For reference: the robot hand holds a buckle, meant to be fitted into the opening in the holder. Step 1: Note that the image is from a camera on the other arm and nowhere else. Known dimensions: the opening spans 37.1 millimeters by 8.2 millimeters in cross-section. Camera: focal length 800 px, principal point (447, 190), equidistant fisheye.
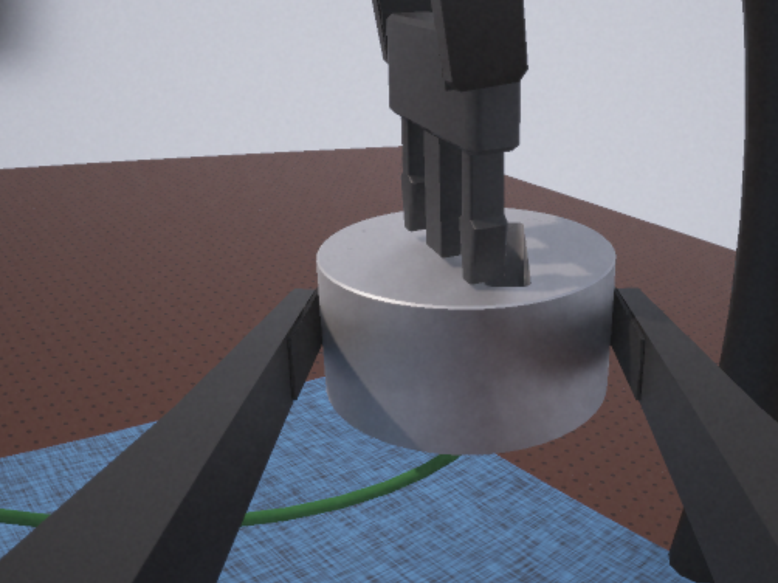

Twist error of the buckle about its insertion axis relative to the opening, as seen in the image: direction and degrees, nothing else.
counterclockwise 26°
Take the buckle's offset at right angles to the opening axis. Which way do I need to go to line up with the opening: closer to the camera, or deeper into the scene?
Deeper into the scene.
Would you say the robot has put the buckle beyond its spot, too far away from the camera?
No
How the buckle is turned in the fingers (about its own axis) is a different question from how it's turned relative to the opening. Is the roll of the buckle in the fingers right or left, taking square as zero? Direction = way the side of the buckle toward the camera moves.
Right
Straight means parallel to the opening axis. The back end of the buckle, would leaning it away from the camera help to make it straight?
Yes
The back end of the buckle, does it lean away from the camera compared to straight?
No
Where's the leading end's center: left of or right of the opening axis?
Left
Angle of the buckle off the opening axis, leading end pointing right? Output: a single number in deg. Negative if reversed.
0
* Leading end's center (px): (450, 250)
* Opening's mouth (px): (505, 250)
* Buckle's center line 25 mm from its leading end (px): (448, 119)
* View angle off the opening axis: 71 deg
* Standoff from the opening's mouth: 1.9 mm
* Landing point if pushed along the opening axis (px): (450, 259)
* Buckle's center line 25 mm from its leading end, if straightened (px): (448, 118)
